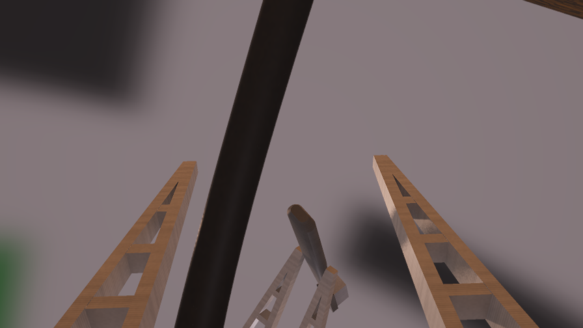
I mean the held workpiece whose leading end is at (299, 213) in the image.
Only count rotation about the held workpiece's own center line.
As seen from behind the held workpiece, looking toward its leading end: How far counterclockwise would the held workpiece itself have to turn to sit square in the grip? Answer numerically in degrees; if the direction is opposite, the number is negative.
-16
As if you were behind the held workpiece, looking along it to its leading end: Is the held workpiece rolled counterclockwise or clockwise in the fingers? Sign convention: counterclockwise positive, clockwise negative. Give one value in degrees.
16
